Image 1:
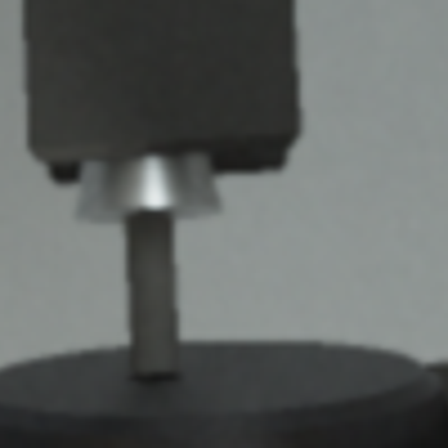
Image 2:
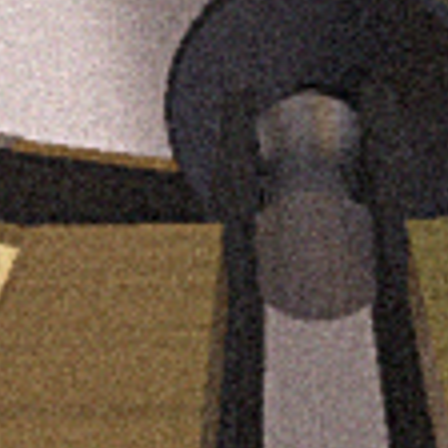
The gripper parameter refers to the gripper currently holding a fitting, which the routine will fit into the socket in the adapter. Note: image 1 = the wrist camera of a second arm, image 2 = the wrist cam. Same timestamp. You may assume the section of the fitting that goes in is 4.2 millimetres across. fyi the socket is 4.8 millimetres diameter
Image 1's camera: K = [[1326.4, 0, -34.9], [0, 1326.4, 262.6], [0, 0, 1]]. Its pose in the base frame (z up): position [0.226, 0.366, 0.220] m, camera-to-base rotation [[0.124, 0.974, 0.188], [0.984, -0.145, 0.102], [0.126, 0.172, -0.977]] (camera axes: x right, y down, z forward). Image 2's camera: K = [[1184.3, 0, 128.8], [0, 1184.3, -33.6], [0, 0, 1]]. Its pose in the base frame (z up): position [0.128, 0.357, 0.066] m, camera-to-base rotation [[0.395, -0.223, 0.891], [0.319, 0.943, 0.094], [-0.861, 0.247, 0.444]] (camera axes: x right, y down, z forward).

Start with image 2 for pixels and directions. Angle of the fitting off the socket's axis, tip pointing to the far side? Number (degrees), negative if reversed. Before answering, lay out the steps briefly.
Tip at x=307, y=104
30 mm back along its center line: x=313, y=223
If it were straight, that would be at x=263, y=220
The difference has a component of 14.6 px to the near side
At about 9.45 px/mm, that's 14.6 / 9.45 = 1.5 mm
Its tail end leans asin(1.5 / 30) = 3° that way, so its tip points to the far side
=> +3
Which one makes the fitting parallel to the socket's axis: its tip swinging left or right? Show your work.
Tip at x=307, y=104
30 mm back along its center line: x=313, y=223
If it were straight, that would be at x=263, y=220
The difference has a component of 47.5 px right
At about 10.84 px/mm, that's 47.5 / 10.84 = 4.4 mm
Its tail end leans asin(4.4 / 30) = 8° that way, so its tip points left
=> right
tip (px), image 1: x=155, y=372
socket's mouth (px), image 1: x=155, y=377
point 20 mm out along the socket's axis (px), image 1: x=141, y=141
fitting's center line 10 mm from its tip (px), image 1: x=150, y=255
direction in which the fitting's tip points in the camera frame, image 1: [0.04, 1.00, -0.08]
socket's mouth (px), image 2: x=308, y=102
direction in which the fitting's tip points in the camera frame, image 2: [0.12, -0.26, 0.96]
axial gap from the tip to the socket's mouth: 0.4 mm
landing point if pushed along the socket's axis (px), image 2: x=308, y=102
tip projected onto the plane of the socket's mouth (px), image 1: x=156, y=377
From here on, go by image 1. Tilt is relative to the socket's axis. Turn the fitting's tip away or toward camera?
away
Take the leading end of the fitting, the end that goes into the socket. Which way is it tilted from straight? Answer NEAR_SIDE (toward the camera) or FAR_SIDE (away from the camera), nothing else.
NEAR_SIDE
